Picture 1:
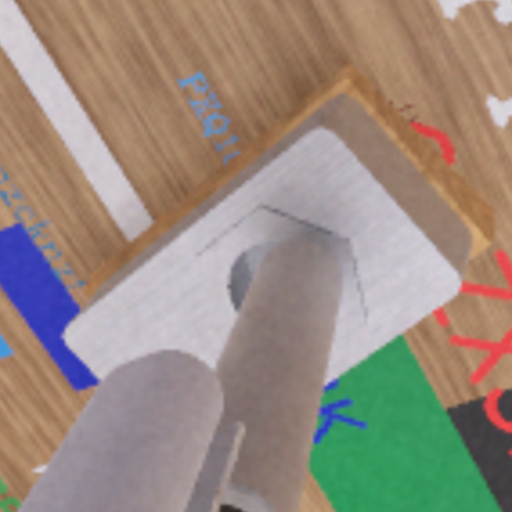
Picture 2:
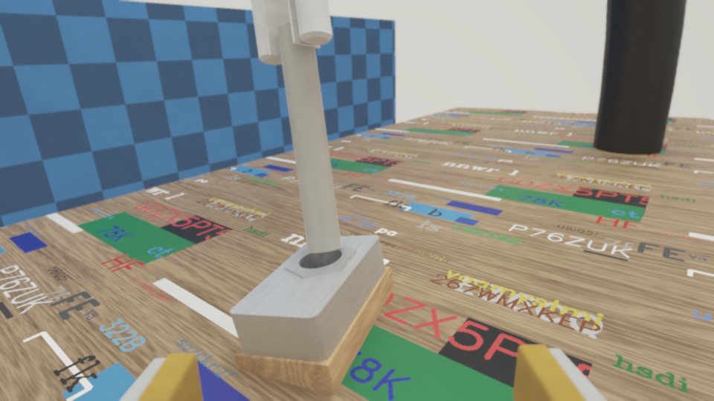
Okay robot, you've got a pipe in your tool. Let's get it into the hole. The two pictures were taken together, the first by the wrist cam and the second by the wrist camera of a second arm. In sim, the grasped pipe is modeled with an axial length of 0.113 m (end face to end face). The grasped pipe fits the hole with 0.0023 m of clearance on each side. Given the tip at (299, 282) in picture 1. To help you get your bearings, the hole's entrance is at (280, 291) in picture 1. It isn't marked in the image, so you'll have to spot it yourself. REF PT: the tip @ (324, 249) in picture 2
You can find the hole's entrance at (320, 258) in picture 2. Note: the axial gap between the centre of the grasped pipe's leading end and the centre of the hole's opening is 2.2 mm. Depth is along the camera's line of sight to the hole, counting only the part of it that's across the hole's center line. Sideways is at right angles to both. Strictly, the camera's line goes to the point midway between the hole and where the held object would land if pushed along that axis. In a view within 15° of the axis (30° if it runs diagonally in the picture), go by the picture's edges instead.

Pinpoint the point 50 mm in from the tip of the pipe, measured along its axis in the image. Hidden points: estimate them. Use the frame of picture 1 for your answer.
(272, 368)
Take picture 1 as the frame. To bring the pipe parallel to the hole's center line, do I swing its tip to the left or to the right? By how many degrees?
right, 3°
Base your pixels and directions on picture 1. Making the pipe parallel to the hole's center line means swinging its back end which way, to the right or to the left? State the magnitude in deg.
left, 3°
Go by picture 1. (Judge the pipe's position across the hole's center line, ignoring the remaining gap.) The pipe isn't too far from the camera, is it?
No, it isn't.
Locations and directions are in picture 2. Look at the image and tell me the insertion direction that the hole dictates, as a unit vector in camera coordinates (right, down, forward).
[0.19, 0.94, 0.27]
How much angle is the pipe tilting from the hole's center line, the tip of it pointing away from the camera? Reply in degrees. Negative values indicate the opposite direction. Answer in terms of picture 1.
13
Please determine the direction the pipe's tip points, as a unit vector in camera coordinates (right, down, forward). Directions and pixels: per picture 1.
[0.05, -0.26, 0.96]
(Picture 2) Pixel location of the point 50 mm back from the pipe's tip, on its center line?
(311, 153)
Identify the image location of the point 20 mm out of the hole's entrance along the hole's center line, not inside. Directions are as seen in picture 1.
(254, 338)
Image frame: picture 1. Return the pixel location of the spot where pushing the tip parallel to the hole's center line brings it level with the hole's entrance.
(301, 277)
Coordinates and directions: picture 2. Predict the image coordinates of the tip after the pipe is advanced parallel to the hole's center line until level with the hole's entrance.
(325, 253)
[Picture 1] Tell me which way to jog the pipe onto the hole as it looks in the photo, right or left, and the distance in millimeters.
Left, 2 millimeters
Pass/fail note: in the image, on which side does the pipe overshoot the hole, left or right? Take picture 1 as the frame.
Right
